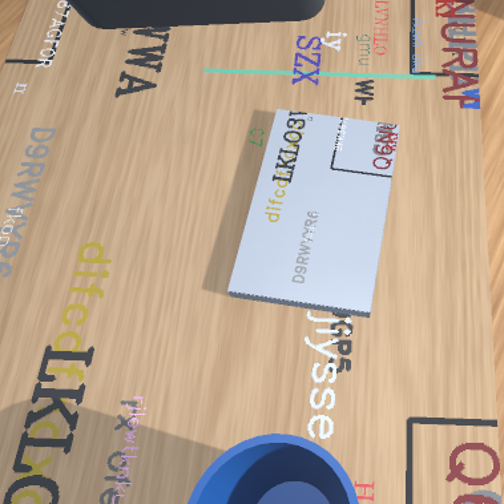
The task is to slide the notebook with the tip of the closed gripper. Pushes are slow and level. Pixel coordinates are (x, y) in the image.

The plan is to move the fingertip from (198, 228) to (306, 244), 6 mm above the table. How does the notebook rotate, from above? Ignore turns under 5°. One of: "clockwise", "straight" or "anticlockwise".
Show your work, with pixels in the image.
In the image, it goes mostly right.
The center of mass is at (320, 206).
The push's line passes below the center of mass.
Pushing right, below the center of mass, turns it counterclockwise.
Answer: anticlockwise
